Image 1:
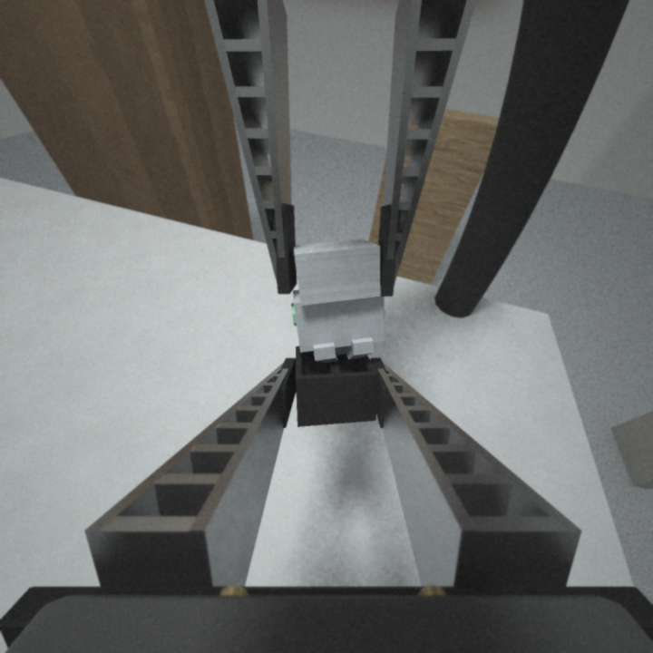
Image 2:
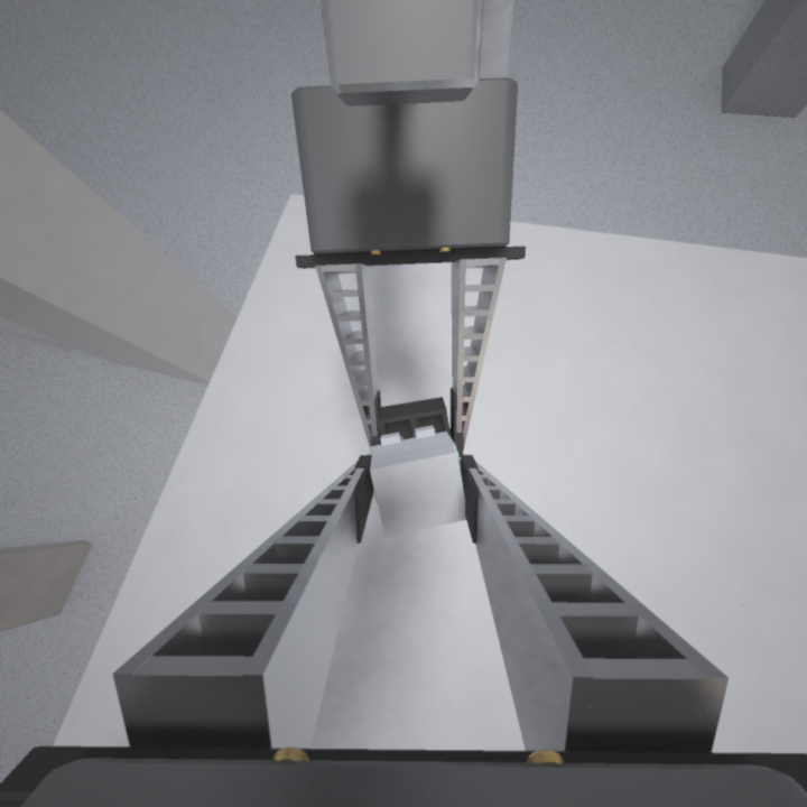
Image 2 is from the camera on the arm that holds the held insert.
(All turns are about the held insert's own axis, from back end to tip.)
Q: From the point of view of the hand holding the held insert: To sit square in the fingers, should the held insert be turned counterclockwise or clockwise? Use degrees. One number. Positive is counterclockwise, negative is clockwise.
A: -10
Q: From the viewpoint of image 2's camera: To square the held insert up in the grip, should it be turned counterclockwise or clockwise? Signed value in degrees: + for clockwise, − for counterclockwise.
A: 10
